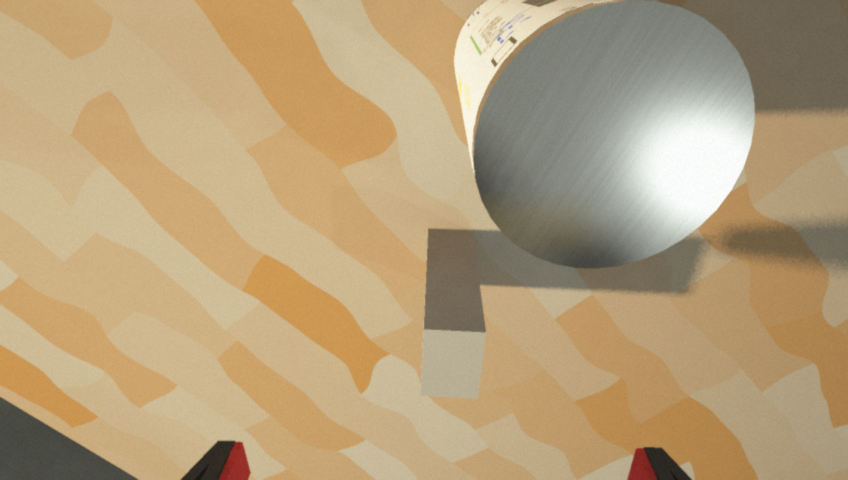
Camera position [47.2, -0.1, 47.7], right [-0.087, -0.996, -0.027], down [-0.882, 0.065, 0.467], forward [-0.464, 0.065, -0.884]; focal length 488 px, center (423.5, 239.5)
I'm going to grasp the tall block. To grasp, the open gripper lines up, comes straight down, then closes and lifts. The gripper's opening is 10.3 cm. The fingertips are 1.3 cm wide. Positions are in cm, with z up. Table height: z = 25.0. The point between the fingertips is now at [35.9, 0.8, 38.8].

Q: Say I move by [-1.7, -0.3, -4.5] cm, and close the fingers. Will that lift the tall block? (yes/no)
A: no
